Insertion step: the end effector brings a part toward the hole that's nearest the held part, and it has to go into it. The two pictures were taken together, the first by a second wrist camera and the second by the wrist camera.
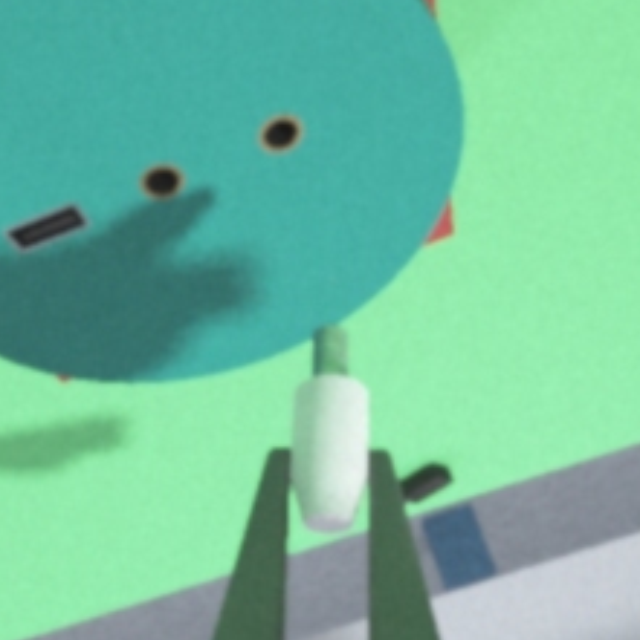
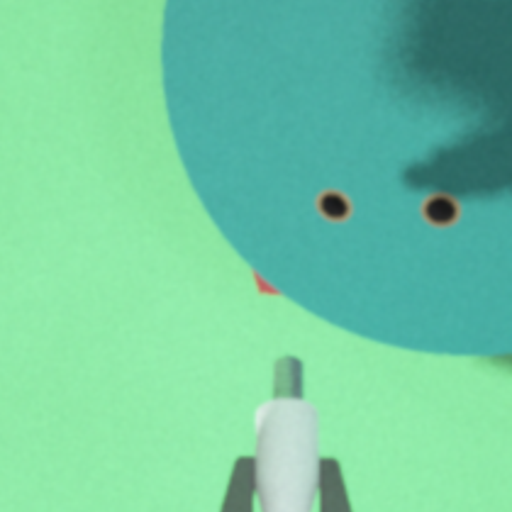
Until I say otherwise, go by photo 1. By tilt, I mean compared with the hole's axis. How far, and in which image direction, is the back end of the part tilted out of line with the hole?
16° to the left

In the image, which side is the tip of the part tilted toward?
Right
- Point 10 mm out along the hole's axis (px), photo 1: [297, 179]
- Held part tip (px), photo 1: [331, 331]
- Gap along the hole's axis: 39.4 mm
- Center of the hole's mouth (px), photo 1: [280, 134]

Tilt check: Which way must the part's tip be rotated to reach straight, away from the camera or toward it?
The tip must be rotated 5° toward the camera.
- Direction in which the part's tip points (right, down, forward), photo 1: [0.01, -0.92, 0.39]
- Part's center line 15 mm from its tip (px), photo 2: [287, 435]
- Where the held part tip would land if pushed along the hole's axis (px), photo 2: [348, 208]
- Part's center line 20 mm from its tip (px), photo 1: [329, 451]
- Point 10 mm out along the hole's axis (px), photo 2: [319, 241]
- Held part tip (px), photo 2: [288, 361]
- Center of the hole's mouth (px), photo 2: [334, 206]

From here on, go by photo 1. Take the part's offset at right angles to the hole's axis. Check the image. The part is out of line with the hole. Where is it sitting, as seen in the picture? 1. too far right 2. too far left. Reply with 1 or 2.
2

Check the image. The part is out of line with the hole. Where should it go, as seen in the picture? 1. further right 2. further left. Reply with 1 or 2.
1
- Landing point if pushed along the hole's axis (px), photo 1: [264, 138]
